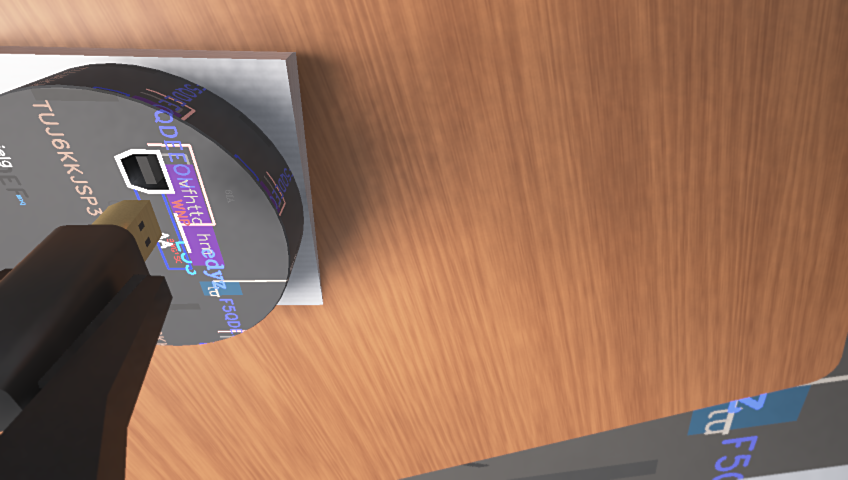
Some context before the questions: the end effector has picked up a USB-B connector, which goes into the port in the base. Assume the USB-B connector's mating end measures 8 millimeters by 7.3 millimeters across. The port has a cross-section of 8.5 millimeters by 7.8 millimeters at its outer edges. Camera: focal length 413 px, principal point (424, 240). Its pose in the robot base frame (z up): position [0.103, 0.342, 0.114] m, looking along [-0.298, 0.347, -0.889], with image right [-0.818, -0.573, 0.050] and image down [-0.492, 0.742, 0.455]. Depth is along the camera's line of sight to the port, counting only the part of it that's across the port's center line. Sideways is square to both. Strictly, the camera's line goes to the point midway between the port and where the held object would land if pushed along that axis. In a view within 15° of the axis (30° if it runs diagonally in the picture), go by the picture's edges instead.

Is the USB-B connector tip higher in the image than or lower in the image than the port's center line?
Lower
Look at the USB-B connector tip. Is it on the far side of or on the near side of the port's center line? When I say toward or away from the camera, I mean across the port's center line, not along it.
Near side
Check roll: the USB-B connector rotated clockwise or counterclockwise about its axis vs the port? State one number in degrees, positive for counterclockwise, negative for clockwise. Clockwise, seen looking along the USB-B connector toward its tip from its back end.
-2
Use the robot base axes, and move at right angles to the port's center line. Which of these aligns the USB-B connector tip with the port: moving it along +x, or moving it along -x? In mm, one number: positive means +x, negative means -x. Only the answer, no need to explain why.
4.9
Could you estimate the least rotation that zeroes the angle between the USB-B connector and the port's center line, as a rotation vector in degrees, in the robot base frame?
[-3, 4, -1]
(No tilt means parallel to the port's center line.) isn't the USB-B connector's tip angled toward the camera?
no
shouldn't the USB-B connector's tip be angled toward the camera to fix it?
yes
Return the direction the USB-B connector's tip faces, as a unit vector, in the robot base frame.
[0.15, -0.07, -0.99]
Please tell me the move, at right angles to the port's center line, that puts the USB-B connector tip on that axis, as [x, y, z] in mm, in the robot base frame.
[4.9, -0.2, 0.4]
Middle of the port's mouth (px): (144, 172)
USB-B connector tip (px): (136, 217)
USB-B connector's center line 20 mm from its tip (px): (79, 287)
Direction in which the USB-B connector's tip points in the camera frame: [-0.14, -0.58, 0.81]
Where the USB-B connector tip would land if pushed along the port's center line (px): (168, 184)
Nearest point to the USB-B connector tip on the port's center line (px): (108, 204)
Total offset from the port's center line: 4.9 mm
